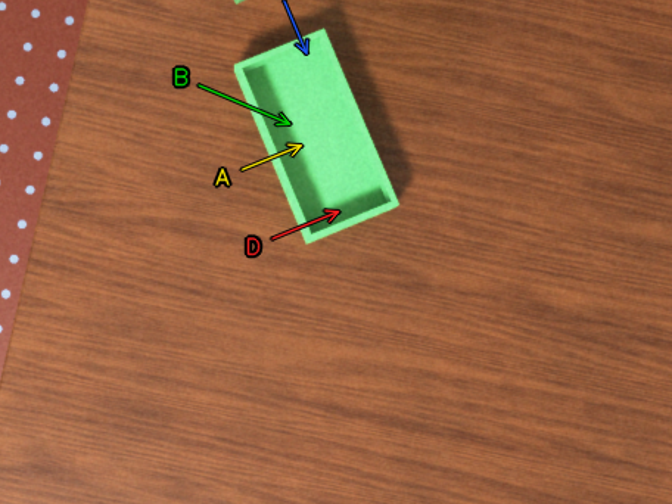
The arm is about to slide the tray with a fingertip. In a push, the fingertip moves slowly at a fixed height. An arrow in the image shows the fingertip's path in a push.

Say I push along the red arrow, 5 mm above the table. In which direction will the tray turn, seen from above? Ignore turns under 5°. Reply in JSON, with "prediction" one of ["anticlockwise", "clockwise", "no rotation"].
{"prediction": "anticlockwise"}
